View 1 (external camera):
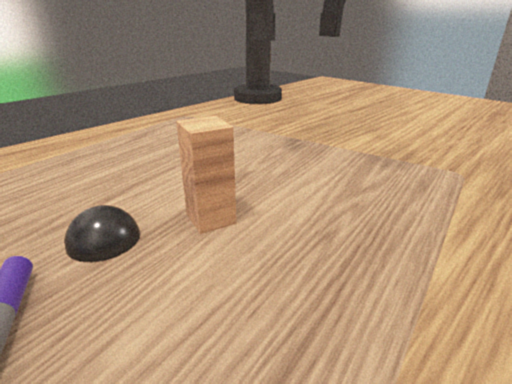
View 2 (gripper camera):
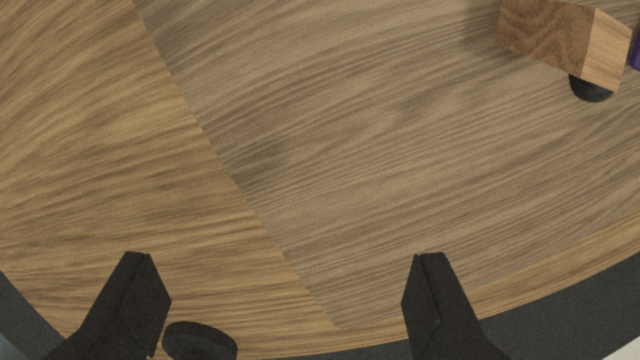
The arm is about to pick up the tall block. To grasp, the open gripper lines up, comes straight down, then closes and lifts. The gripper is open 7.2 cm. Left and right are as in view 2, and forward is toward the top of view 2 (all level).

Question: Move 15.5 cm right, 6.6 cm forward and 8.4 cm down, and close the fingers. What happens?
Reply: It's held firmly, and lifts cleanly.
